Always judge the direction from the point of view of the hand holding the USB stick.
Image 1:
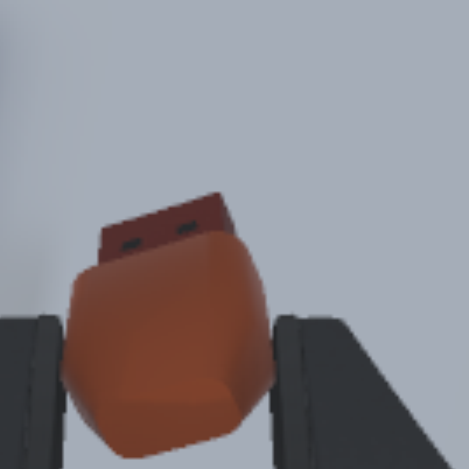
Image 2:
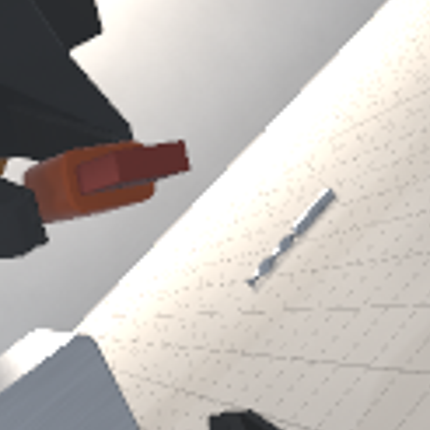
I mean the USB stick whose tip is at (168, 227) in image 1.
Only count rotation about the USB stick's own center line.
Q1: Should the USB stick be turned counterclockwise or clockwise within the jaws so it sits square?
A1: clockwise
